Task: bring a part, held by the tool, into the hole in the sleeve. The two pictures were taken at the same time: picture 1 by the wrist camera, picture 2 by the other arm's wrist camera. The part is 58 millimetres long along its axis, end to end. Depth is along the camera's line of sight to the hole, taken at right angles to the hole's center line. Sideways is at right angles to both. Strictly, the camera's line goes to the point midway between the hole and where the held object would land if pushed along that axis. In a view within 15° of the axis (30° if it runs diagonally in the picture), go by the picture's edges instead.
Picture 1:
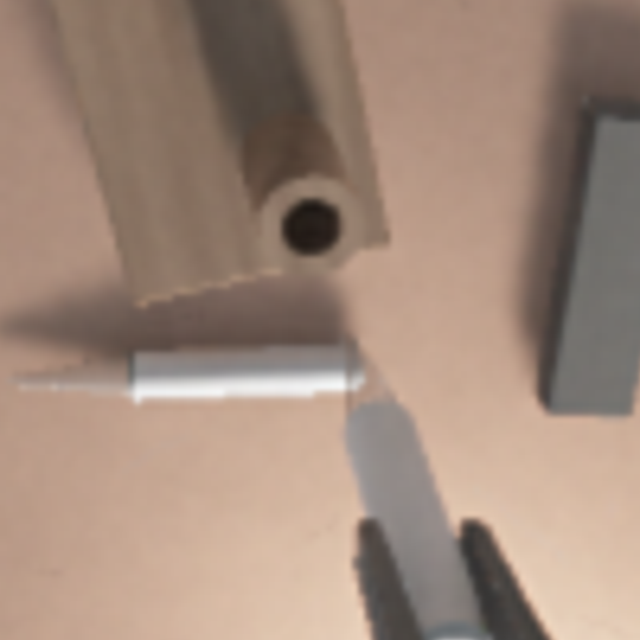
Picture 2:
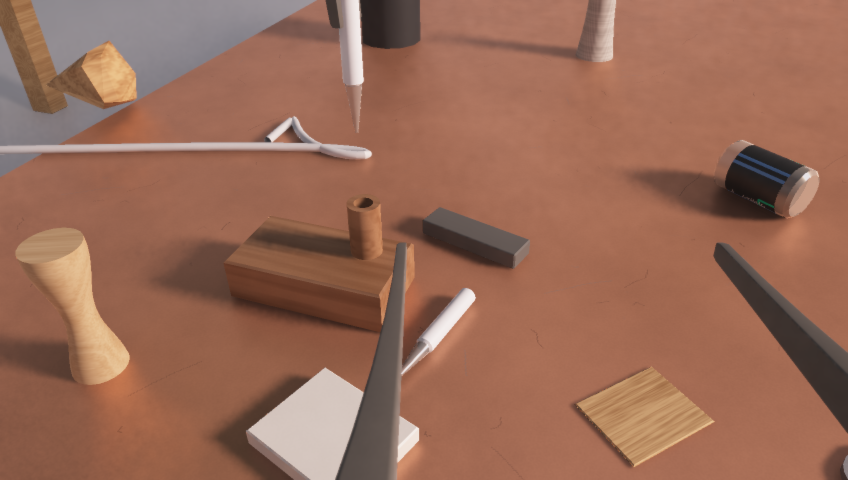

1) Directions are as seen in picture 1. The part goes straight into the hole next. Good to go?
Yes. It's lined up and straight, so push it straight in.
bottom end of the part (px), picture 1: [349, 337]
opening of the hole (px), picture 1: [311, 227]
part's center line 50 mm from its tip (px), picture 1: [433, 607]
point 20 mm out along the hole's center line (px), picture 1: [334, 295]
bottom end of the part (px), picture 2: [356, 132]
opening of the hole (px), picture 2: [363, 202]
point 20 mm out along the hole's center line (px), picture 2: [360, 160]
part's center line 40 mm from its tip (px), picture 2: [349, 28]
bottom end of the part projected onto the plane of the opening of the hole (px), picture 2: [362, 202]
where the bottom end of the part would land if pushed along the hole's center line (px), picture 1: [311, 223]
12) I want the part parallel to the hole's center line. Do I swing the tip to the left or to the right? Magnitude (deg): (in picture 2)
right, 0.3 degrees
